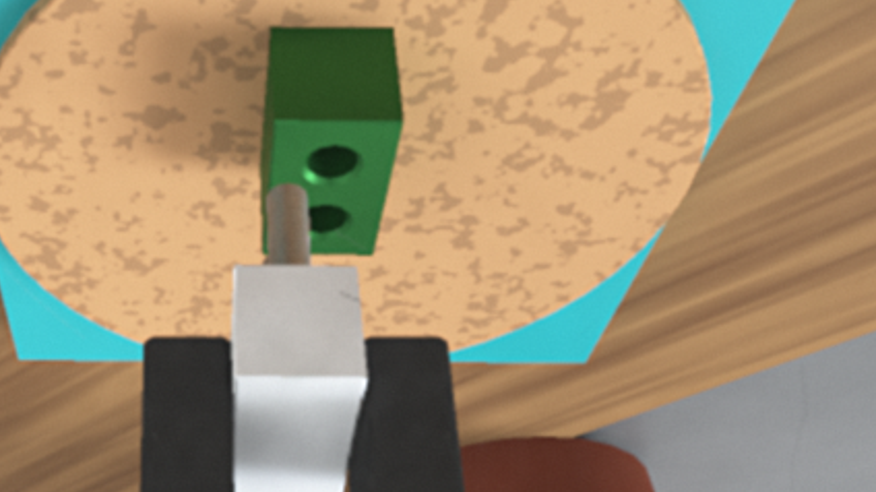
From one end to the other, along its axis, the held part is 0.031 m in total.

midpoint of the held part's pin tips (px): [283, 232]
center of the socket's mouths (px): [327, 195]
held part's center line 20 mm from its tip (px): [288, 365]
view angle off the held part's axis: 48°
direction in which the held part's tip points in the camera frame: [0.01, -0.82, 0.57]
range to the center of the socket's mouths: 15.9 cm
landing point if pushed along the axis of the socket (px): [280, 148]
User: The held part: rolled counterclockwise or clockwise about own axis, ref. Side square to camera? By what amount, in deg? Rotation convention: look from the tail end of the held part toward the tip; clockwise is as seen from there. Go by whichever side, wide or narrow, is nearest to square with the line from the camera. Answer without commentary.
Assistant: 5° clockwise
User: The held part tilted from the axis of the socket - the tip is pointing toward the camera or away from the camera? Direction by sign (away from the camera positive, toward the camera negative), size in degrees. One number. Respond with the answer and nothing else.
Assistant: 5
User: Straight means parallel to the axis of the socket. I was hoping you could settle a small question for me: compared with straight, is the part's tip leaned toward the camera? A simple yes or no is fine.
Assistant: No
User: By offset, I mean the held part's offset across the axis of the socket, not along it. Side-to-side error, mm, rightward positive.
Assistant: -5.9 mm
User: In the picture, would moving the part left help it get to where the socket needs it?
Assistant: No
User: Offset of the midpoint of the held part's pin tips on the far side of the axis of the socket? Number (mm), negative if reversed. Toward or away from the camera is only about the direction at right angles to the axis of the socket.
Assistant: -10.2
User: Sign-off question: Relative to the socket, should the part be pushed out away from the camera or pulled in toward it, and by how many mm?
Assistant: Out away from the camera, 10.2 mm
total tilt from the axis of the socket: 5°
